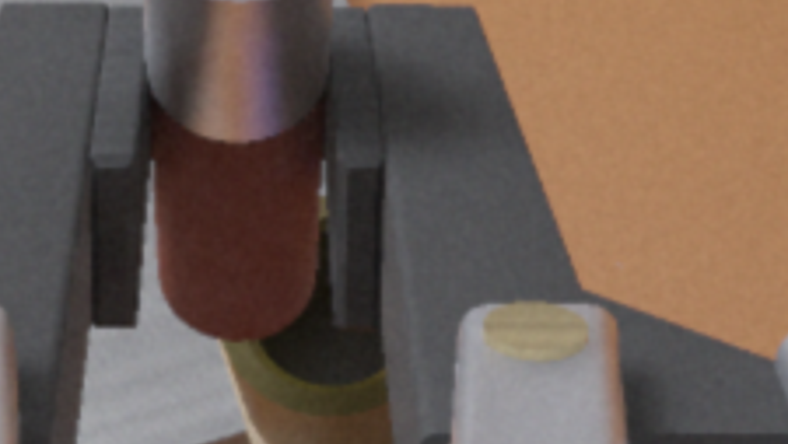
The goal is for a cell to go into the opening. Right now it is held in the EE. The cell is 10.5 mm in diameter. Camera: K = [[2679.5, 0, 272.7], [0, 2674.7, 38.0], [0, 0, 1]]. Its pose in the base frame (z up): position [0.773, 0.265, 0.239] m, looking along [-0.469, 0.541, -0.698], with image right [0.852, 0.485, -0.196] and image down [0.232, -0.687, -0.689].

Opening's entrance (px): (332, 303)
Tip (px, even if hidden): (236, 271)
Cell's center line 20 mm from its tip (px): (237, 129)
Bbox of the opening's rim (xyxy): [250, 226, 415, 383]
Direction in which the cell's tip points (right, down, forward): [-0.01, 0.50, 0.86]
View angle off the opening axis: 19 degrees
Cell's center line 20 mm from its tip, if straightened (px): (200, 159)
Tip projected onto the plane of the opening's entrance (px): (247, 305)

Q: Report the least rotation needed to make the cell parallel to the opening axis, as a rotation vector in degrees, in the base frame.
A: [7, -3, -3]

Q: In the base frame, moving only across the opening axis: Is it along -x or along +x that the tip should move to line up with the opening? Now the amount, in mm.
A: 5 mm +x

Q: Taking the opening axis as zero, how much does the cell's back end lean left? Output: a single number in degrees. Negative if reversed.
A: -7

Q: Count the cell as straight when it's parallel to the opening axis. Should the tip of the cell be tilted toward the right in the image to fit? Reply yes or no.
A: yes

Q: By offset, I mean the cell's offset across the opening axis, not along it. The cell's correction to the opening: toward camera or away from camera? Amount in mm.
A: Toward camera, 1 mm.

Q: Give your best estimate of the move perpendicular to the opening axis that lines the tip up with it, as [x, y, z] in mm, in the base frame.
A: [5.2, 2.7, -0.6]

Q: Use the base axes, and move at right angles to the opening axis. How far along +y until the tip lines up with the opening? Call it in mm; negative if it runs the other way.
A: 3

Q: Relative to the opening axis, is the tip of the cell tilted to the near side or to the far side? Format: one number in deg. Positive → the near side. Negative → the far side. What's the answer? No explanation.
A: 4

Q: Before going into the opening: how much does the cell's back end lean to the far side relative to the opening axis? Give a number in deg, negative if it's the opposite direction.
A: 4
